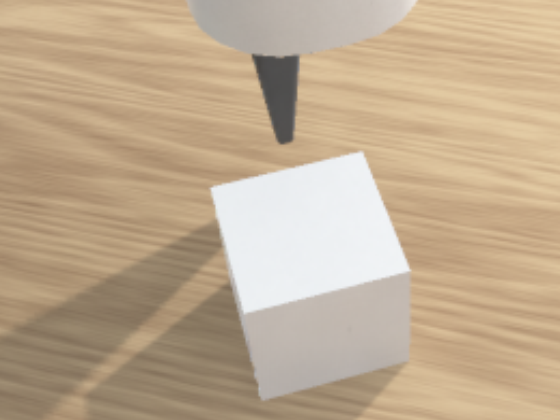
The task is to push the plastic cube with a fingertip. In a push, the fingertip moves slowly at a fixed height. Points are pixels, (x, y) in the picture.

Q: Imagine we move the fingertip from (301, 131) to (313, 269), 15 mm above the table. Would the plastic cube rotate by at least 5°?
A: No
